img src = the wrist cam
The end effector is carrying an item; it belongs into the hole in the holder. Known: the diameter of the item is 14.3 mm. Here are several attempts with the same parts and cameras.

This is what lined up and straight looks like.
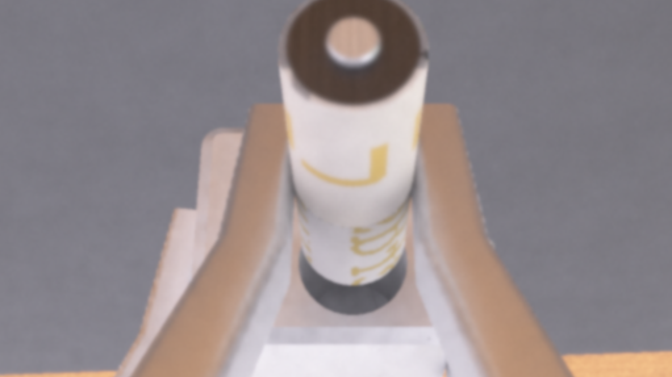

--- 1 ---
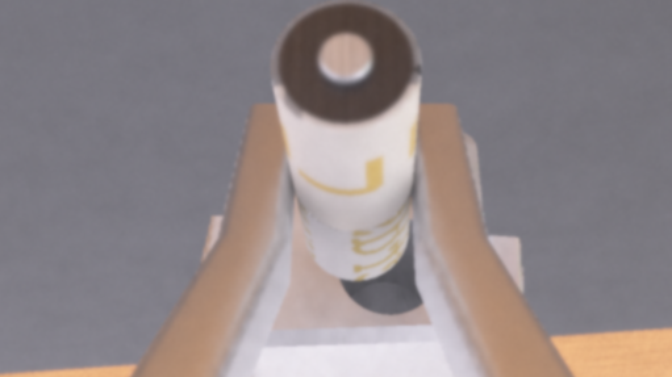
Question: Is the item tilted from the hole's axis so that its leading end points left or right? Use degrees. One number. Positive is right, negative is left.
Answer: 1

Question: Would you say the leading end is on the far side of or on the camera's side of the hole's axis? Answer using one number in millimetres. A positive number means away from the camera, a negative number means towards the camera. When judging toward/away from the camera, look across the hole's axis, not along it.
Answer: -1

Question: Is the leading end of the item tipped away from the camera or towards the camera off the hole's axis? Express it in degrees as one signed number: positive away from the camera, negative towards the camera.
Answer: 2
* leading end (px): (356, 230)
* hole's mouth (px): (389, 263)
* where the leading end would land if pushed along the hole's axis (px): (356, 269)

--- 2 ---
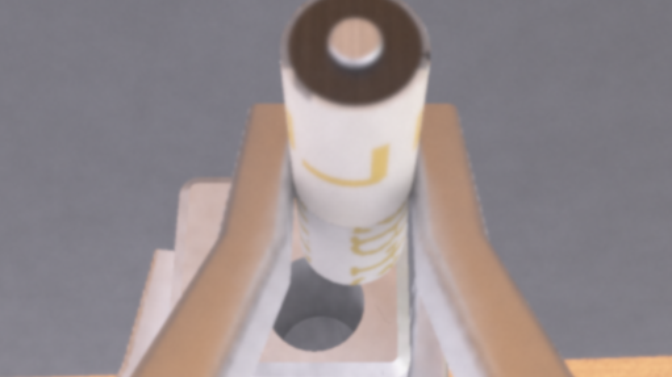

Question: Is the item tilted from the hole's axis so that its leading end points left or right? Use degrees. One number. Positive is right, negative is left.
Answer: 0

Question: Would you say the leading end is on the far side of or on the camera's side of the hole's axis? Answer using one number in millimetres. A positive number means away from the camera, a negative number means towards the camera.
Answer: 0

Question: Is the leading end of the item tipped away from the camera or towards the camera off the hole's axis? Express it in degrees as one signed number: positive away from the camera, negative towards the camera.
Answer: 0
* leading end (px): (352, 235)
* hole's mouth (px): (315, 302)
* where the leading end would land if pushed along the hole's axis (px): (351, 300)

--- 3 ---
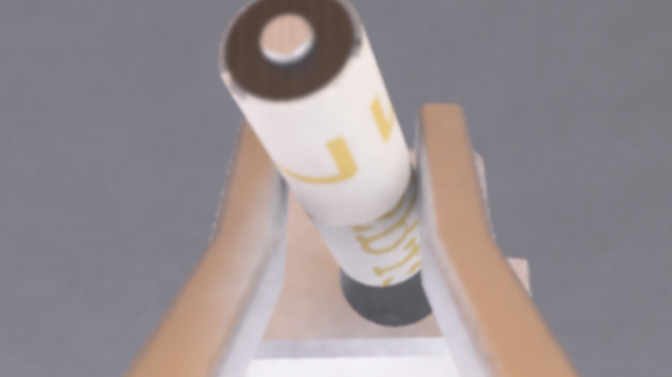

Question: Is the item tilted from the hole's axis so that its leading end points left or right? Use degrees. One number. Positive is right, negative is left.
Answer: 11

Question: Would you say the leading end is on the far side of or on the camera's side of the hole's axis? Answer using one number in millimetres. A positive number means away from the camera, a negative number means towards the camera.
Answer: 0

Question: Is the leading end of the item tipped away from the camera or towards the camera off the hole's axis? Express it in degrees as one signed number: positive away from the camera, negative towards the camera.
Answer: 5
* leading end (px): (383, 236)
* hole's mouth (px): (393, 275)
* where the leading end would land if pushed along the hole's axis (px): (381, 276)

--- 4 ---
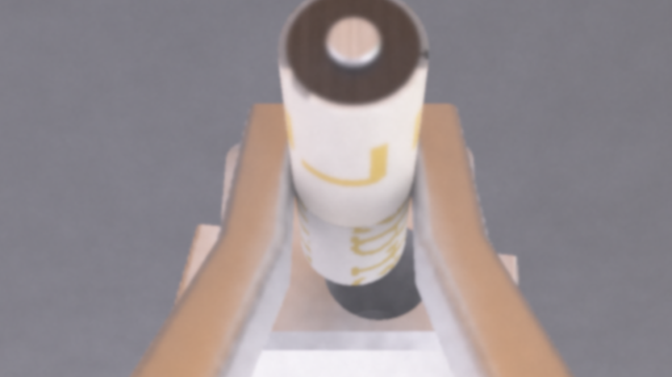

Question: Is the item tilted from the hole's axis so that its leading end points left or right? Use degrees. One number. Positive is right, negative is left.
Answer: 0

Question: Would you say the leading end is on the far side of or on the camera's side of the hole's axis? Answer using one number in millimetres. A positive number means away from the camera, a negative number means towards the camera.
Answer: 0

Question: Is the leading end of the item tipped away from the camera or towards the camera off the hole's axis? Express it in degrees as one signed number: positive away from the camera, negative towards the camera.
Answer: 6
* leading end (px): (353, 235)
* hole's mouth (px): (378, 268)
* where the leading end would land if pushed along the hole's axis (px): (353, 268)

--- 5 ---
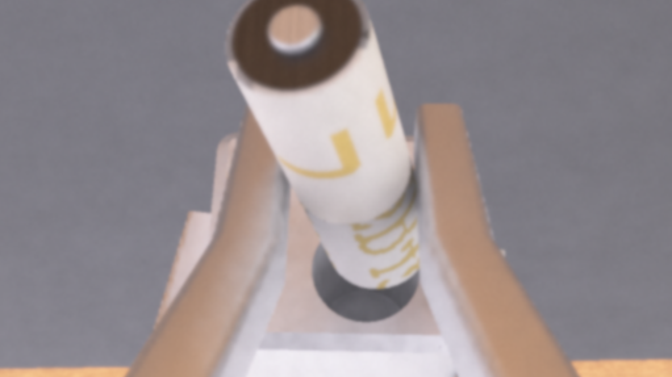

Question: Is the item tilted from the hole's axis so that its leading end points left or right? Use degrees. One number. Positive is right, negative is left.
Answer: 11

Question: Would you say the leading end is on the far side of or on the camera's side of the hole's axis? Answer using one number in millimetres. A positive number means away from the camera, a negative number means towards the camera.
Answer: 0

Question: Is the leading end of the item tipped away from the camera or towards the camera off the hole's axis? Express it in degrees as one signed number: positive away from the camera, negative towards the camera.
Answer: -2
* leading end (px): (379, 239)
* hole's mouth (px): (366, 268)
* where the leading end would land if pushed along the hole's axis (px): (377, 269)
